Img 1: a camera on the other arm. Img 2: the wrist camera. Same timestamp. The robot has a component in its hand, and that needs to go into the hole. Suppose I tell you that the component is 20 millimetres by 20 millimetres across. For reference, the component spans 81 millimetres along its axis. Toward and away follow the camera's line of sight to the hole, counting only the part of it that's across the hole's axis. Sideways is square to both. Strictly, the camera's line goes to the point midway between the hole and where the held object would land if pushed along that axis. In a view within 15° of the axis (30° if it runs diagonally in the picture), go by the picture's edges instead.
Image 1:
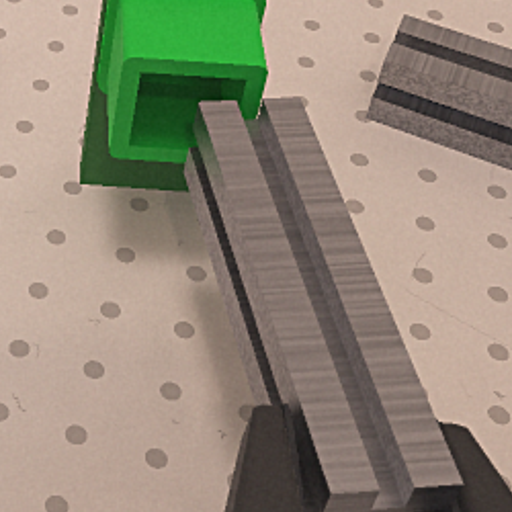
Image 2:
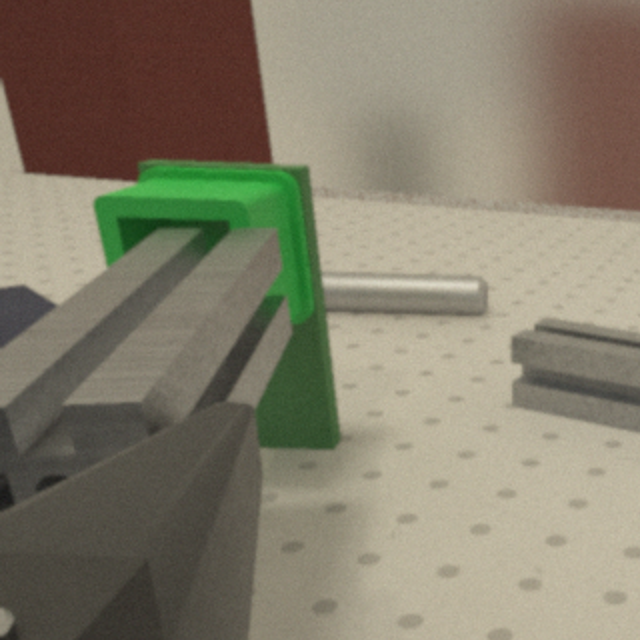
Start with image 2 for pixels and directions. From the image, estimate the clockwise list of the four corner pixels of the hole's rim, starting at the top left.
(116, 216), (228, 220), (246, 327), (139, 324)

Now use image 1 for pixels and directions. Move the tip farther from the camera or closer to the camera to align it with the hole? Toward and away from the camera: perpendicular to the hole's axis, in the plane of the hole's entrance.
closer

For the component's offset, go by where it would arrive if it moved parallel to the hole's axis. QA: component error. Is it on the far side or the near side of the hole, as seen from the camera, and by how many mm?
Far side, 2.7 mm

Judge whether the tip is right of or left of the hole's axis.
right

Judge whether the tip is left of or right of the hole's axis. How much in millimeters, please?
10.1 mm right

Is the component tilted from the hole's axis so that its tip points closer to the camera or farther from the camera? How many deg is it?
3° closer

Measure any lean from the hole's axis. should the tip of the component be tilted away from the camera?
yes

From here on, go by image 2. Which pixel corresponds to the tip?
(228, 282)

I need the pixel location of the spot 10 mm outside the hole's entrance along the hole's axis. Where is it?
(158, 287)

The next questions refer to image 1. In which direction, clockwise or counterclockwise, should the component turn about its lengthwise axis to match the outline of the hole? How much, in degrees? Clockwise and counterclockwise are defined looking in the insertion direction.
0°

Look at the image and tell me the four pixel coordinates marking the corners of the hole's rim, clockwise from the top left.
(140, 72), (246, 79), (229, 153), (128, 146)

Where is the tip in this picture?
(240, 135)

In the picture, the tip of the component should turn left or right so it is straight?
right

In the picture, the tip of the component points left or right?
left

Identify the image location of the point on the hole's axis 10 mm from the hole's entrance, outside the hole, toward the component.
(189, 149)

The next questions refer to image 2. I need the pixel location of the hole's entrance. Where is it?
(182, 273)

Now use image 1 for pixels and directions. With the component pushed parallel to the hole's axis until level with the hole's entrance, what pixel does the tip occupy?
(238, 118)

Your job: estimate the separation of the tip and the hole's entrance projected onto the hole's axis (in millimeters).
4.9

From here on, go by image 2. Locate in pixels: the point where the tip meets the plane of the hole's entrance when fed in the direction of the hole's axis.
(238, 276)

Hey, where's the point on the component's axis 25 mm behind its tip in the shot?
(193, 325)

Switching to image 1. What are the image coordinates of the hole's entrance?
(186, 113)

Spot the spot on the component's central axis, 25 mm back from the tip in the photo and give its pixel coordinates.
(276, 234)

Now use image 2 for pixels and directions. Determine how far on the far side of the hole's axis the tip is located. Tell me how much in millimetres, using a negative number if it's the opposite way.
-8.9

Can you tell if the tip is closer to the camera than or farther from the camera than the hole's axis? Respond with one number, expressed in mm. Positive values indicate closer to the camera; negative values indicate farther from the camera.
8.9

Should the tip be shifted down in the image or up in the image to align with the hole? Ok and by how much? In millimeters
5.4 mm up

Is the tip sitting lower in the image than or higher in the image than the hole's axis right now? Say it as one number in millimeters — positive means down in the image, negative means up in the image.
5.4
